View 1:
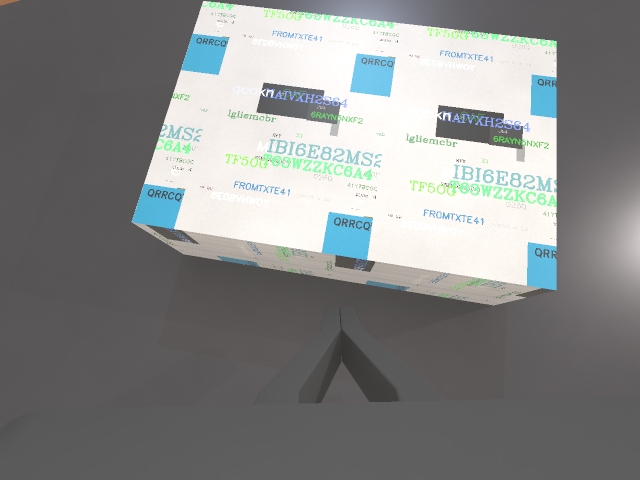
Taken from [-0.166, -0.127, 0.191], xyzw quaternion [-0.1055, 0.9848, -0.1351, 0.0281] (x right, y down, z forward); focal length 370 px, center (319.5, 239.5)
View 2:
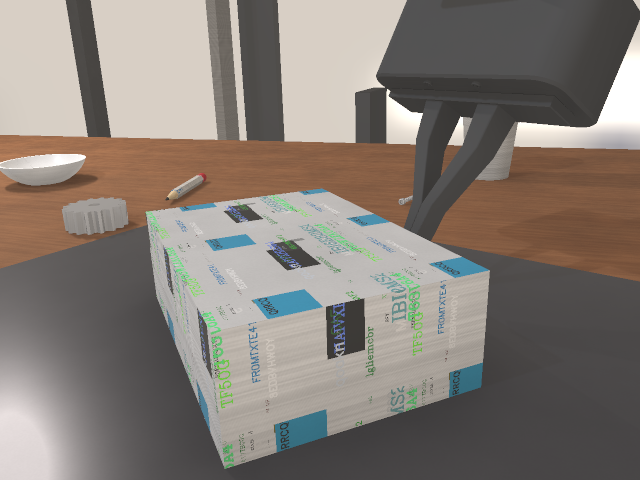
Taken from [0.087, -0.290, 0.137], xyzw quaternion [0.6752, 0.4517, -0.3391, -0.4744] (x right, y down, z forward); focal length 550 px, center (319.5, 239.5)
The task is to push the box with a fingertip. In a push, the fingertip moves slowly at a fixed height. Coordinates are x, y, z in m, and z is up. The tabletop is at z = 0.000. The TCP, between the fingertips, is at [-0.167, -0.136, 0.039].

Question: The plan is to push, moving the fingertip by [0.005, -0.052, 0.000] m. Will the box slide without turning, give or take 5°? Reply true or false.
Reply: true
